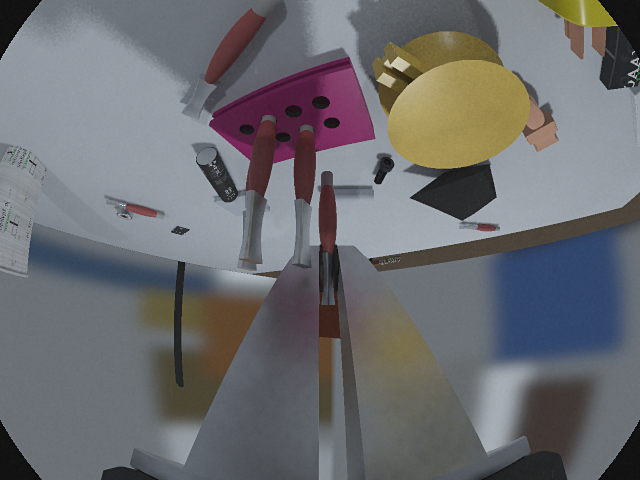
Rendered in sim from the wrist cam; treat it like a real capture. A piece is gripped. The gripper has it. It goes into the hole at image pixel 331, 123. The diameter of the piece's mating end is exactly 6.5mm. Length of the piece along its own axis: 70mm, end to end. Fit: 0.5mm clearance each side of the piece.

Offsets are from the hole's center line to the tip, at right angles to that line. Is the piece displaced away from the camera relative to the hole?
Yes
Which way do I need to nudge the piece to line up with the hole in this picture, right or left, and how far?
Right, 3 mm
